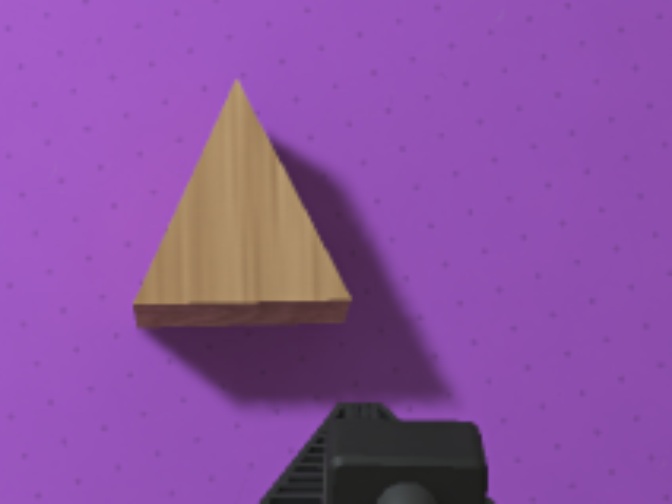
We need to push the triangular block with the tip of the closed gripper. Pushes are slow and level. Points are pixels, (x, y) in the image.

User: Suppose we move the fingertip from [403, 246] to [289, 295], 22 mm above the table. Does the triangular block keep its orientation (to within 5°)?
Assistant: No.
